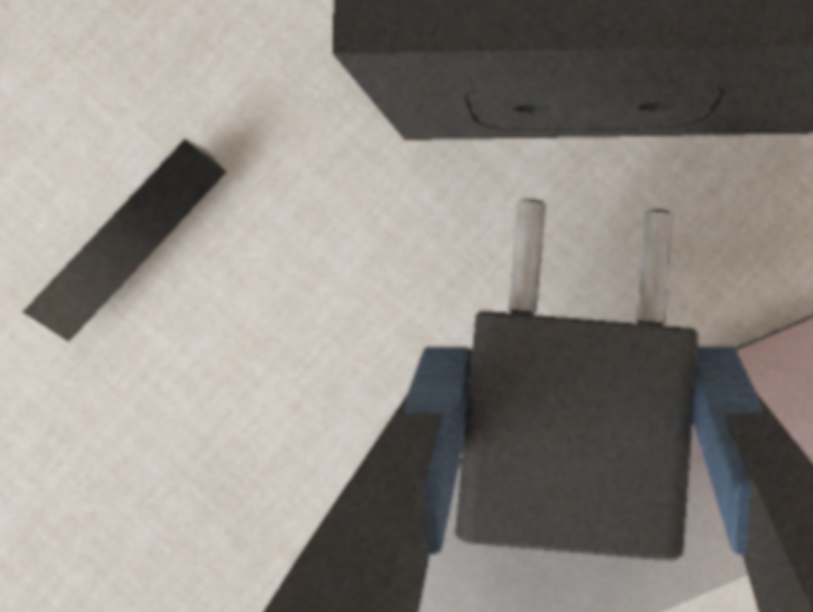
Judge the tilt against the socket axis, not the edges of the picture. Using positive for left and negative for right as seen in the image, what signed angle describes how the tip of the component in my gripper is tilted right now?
-6°
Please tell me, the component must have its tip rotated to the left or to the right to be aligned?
To the left.
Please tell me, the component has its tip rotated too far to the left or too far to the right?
Too far to the right.
